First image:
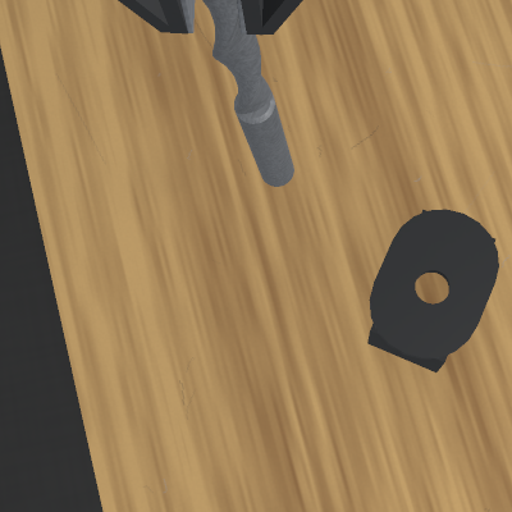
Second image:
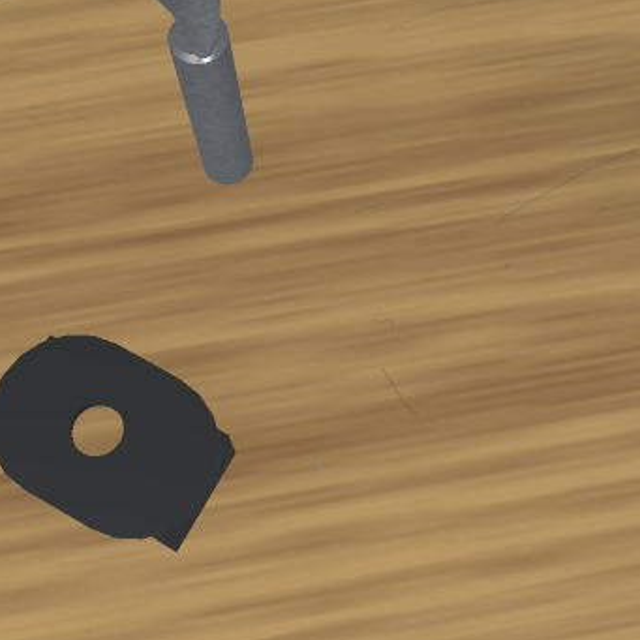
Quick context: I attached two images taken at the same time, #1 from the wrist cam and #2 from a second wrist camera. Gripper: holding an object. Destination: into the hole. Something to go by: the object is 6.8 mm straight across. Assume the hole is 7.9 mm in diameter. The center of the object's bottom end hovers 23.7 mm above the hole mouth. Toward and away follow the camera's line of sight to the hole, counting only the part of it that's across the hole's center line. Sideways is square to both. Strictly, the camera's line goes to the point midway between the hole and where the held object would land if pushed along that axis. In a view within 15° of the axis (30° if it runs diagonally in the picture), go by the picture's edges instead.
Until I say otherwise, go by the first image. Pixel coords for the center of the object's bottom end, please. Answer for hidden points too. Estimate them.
(277, 171)

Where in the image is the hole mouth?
(432, 286)

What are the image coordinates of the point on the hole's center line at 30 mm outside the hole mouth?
(451, 243)

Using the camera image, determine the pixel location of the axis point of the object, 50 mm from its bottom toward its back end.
(230, 34)

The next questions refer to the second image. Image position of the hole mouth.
(96, 429)

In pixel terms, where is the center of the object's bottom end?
(228, 164)

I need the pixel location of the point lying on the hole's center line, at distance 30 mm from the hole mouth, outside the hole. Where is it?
(48, 380)

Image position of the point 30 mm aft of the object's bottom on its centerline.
(197, 33)

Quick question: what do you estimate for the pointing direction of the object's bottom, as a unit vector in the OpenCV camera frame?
[0.03, 0.32, 0.95]

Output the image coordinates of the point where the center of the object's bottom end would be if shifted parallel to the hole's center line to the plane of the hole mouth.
(240, 229)

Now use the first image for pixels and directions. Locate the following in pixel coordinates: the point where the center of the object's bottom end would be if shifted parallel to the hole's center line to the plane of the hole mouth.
(285, 214)

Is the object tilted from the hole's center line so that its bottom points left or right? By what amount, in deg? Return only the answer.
right, 3 deg

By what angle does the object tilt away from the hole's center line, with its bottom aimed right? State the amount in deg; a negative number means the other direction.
3

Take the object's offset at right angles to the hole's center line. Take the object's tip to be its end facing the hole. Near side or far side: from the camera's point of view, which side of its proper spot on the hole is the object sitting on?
Far side

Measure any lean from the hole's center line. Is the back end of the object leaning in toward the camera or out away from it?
toward

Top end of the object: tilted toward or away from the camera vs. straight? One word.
toward

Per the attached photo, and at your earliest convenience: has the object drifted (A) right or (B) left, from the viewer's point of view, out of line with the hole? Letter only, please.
B

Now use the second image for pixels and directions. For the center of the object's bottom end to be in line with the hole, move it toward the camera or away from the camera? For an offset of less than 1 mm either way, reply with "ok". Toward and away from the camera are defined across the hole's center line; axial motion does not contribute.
toward
